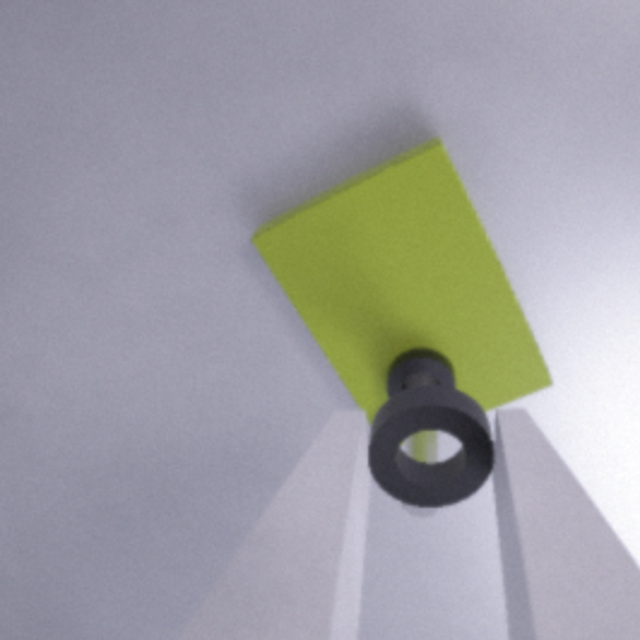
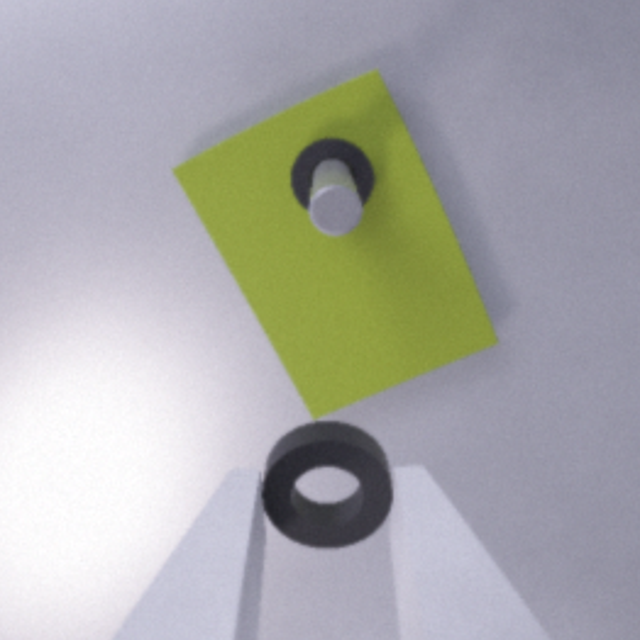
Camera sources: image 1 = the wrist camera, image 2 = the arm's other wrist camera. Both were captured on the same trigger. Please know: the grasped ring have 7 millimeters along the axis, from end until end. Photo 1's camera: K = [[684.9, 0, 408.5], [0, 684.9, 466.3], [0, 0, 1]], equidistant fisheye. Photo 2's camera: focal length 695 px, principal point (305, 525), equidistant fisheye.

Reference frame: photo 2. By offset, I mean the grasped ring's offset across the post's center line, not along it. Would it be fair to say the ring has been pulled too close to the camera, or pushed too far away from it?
pushed
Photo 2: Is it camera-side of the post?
No.
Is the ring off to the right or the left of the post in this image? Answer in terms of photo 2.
The left
